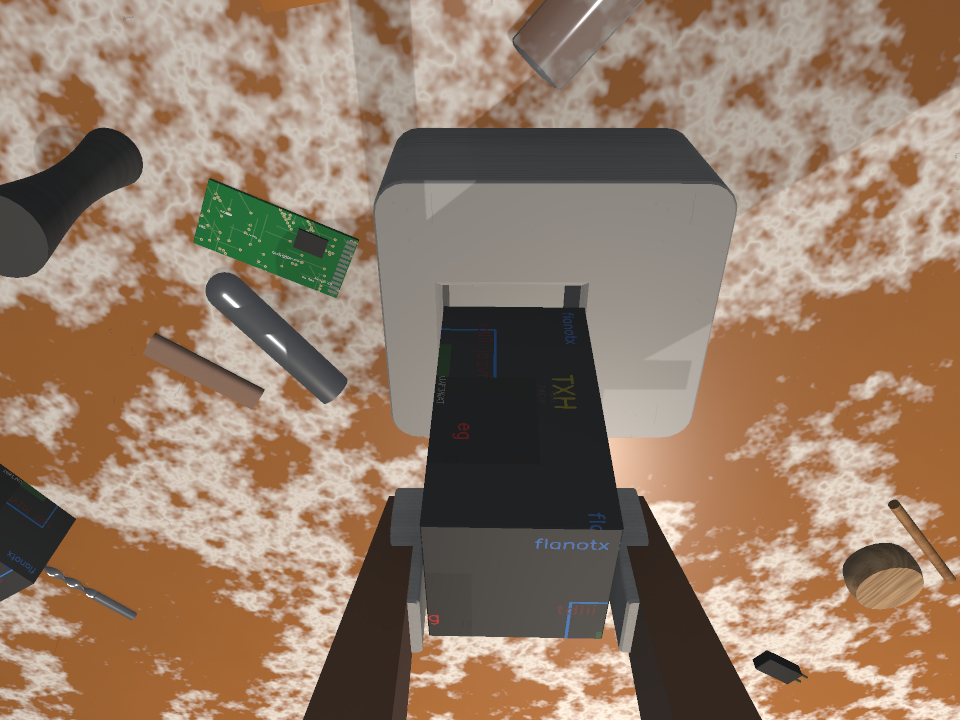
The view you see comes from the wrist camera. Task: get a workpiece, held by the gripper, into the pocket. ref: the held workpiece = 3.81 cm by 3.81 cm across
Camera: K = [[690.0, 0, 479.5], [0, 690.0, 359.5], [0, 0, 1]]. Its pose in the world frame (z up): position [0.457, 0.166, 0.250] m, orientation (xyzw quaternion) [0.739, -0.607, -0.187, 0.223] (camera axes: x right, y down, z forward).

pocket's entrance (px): (510, 347)
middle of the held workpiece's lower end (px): (512, 361)
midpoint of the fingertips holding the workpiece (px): (515, 512)
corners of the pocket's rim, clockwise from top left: (441, 288), (581, 288), (571, 400), (445, 399)
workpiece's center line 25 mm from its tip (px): (513, 421)
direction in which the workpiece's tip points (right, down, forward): [0.02, -0.62, 0.79]
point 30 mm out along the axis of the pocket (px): (513, 405)
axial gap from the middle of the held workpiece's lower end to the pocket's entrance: 17.4 mm
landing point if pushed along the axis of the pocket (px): (510, 330)
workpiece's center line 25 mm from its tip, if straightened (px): (515, 415)
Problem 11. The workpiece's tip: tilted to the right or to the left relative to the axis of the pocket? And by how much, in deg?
right, 1°
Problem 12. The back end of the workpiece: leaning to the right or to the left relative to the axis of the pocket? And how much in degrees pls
left, 1°
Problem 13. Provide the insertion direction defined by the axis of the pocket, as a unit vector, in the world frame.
[0.00, 0.00, -1.00]
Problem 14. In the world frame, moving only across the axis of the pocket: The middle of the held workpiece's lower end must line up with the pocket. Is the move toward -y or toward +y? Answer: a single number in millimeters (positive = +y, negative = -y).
-1.3
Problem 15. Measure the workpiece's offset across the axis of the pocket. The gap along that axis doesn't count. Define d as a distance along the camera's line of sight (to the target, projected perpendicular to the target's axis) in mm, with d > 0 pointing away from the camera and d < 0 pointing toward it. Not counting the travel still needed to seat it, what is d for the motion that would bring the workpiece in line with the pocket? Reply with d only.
6.3
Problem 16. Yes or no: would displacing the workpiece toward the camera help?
No
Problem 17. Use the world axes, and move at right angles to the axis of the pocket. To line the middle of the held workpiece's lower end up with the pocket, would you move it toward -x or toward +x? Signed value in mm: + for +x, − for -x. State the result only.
-6.2
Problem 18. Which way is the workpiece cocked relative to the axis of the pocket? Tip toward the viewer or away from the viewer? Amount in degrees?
toward, 4°
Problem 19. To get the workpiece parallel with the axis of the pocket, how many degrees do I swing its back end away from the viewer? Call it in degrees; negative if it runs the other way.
-4
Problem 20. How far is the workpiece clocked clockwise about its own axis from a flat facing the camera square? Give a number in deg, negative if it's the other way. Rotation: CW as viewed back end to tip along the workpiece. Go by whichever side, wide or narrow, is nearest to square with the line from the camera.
3
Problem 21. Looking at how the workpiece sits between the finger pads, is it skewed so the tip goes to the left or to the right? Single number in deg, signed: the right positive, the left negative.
1
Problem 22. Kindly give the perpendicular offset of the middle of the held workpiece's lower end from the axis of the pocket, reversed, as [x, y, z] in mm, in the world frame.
[-6.2, -1.3, 0.0]
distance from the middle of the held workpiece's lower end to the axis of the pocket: 6.3 mm
